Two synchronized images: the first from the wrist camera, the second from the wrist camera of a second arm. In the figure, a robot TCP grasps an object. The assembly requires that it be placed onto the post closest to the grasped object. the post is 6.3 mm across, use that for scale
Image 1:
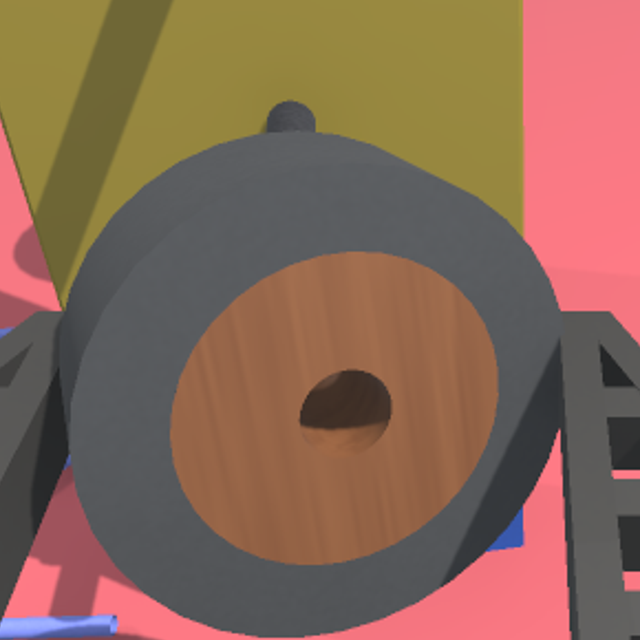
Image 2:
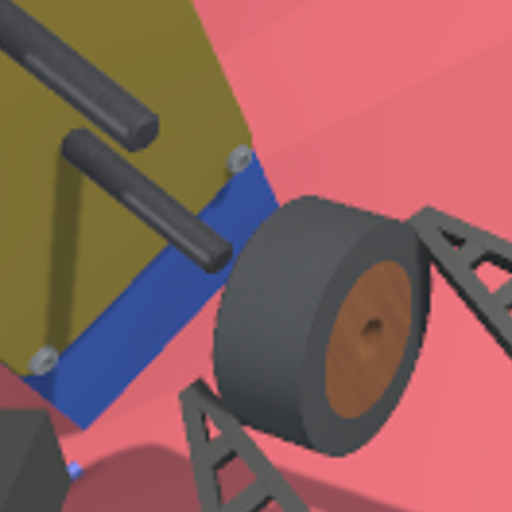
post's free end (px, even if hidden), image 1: (289, 255)
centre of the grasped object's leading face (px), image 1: (293, 343)
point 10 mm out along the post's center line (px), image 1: (289, 309)
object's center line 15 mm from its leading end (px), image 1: (341, 407)
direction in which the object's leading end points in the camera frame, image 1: [-0.44, -0.28, 0.85]
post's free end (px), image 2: (222, 261)
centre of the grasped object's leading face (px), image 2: (284, 311)
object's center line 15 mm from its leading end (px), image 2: (362, 337)
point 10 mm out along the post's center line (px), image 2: (267, 297)
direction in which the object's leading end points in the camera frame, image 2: [-0.91, -0.29, 0.31]
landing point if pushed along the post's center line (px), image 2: (225, 264)
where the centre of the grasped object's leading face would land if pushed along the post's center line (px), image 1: (293, 269)
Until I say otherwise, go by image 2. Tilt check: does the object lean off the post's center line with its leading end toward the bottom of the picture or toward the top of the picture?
down
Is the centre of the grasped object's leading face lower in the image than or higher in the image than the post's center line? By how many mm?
0 mm
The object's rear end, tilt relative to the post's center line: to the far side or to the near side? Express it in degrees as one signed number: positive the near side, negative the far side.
11
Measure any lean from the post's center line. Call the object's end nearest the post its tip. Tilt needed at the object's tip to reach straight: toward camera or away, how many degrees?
Toward, 11°
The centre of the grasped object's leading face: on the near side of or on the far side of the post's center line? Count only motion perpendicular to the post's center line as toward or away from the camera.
far side
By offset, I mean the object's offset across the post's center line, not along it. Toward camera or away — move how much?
2 mm toward the camera.
